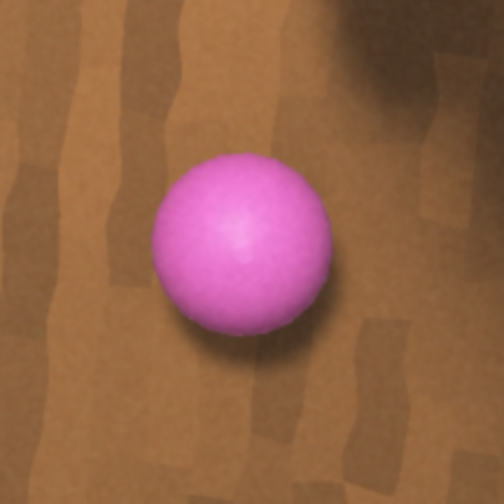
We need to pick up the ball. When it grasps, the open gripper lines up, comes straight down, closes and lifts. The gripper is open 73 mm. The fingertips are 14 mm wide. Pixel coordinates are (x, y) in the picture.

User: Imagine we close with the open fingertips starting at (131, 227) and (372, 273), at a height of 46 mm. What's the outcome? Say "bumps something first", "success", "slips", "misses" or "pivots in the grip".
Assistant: slips
